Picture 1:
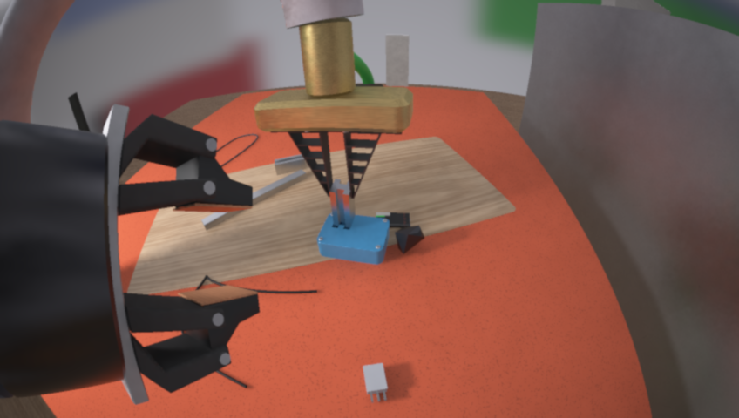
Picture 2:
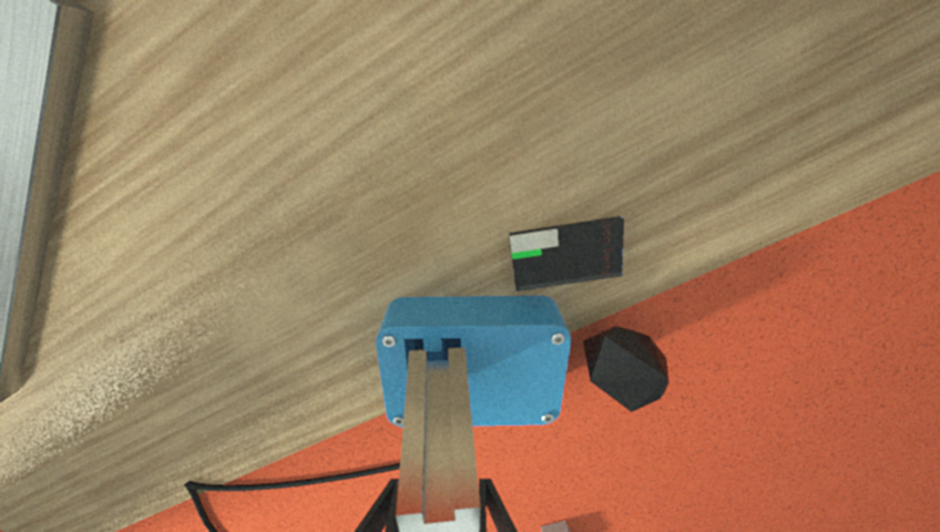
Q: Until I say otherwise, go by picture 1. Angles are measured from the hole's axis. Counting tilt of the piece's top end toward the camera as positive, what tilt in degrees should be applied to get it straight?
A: -9°
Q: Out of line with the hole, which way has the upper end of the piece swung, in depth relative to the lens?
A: Toward the lens
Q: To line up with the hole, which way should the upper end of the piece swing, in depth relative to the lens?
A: Away from the lens
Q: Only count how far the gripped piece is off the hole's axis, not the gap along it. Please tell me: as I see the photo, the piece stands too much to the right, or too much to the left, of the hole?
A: Too much to the right
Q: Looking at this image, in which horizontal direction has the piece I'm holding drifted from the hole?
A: To the right.
